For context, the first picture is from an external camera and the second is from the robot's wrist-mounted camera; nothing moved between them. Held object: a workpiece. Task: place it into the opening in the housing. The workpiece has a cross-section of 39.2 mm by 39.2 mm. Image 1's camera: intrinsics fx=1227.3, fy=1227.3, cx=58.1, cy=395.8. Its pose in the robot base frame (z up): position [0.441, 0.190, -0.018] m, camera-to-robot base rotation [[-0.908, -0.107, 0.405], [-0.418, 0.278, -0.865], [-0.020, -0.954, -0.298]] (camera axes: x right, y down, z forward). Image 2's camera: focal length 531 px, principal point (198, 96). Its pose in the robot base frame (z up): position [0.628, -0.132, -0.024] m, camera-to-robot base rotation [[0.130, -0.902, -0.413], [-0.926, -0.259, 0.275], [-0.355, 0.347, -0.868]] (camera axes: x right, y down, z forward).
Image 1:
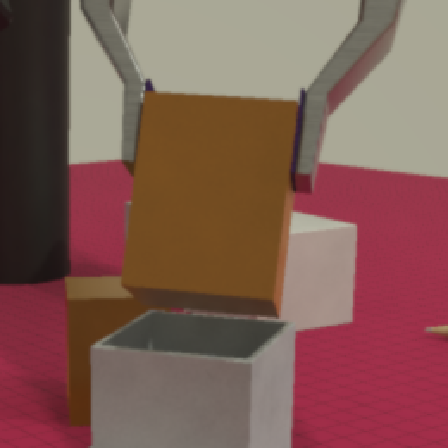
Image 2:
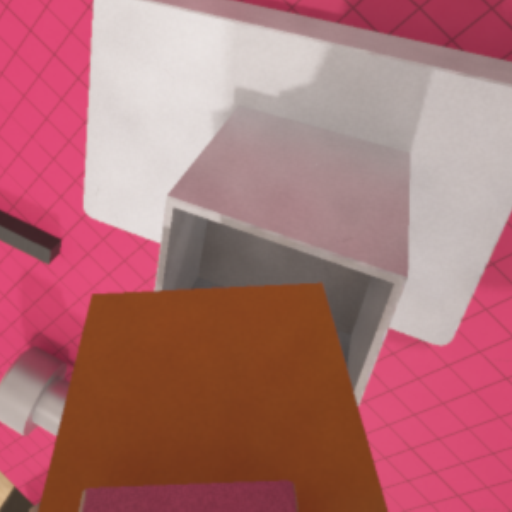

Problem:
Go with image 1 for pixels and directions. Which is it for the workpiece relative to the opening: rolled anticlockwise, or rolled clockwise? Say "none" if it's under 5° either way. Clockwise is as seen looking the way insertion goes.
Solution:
Anticlockwise
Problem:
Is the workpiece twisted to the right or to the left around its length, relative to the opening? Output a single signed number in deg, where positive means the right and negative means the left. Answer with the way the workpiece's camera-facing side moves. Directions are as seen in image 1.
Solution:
11.3
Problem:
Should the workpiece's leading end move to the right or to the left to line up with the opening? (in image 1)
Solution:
Left
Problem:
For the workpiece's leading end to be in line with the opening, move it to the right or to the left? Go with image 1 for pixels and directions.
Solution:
Left
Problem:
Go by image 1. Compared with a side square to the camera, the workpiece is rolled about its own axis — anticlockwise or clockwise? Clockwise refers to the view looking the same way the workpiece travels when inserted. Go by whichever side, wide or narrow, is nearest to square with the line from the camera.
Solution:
Clockwise
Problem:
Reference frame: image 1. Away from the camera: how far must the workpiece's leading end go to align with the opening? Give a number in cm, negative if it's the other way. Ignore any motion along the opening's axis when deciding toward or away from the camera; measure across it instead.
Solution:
0.6
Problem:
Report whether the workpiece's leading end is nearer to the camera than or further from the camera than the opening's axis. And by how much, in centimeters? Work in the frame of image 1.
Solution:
Nearer, 0.6 cm
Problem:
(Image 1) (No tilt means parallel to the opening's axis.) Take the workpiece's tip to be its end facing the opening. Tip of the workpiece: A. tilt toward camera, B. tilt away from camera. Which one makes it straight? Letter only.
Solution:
B
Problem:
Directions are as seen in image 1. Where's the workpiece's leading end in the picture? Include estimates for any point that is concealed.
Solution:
(203, 302)
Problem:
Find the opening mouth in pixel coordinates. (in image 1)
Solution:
(196, 333)
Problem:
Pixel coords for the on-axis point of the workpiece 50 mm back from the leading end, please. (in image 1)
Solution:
(225, 120)
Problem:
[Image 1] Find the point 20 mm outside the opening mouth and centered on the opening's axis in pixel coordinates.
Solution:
(197, 262)
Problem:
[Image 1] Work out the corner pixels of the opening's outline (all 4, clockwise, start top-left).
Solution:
(99, 344), (152, 311), (288, 322), (246, 359)
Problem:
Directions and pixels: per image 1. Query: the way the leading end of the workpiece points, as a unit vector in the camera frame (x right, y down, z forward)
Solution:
[-0.13, 0.99, -0.03]
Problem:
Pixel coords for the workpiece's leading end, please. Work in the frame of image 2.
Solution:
(212, 368)
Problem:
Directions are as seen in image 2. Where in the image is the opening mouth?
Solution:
(257, 325)
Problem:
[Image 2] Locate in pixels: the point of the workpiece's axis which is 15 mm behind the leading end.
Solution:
(214, 451)
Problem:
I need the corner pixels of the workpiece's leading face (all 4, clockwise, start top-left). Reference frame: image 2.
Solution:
(91, 293), (322, 282), (316, 433), (120, 441)
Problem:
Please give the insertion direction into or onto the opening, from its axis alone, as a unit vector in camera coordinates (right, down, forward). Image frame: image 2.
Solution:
[0.35, -0.35, 0.87]
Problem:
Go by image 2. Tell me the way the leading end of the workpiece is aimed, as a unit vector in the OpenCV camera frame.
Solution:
[0.00, -0.41, 0.91]
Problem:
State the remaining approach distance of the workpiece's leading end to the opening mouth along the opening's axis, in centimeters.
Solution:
1.0 cm
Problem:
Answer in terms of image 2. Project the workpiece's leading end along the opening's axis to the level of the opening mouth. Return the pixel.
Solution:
(229, 328)
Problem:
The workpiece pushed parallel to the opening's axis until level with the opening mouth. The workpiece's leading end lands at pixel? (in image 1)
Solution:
(202, 339)
